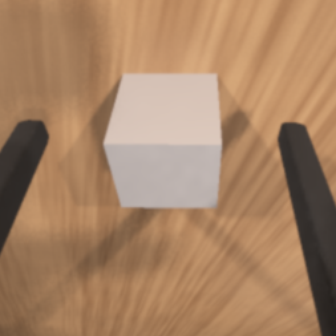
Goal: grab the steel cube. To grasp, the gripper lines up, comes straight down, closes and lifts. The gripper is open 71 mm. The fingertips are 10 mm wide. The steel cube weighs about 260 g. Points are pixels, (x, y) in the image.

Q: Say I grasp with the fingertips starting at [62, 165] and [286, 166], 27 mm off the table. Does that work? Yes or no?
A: Yes
